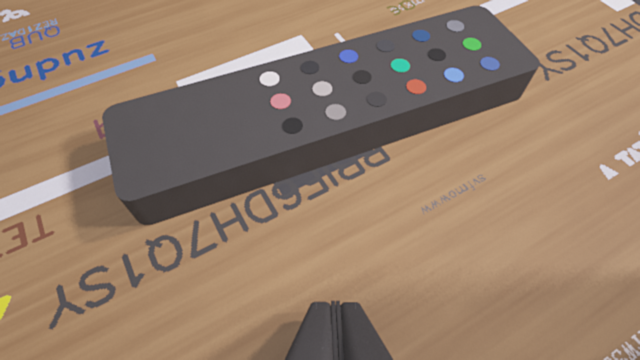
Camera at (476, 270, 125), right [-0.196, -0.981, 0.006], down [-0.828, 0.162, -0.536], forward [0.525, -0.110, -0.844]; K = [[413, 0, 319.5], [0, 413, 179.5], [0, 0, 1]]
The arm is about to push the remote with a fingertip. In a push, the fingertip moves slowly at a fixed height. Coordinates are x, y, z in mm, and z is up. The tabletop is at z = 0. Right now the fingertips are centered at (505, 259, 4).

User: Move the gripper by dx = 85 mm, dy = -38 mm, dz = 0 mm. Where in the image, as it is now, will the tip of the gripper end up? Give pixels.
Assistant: (382, 88)

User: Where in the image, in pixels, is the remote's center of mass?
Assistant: (331, 102)

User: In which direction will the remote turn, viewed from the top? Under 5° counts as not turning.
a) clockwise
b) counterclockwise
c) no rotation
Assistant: b
